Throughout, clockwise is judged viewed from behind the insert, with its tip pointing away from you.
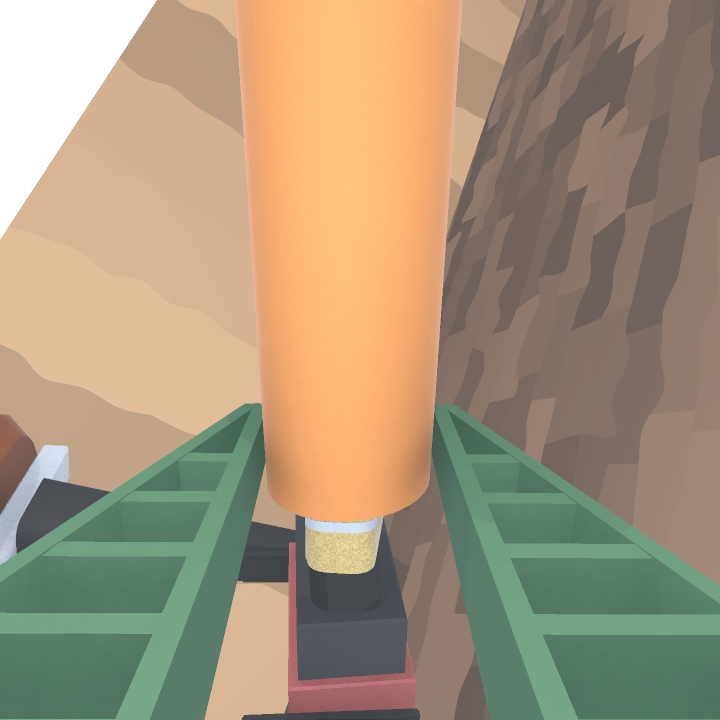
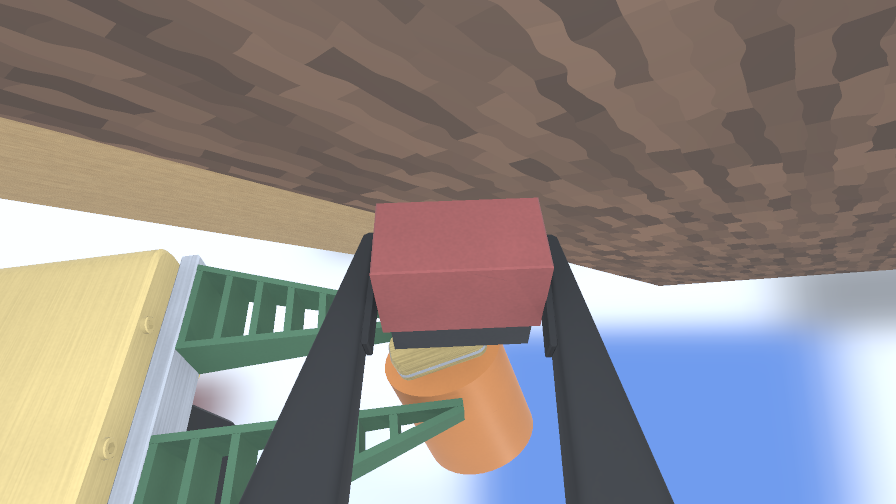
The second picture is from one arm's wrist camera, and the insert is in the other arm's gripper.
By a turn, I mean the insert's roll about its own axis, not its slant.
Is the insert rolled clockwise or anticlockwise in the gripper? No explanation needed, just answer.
Clockwise
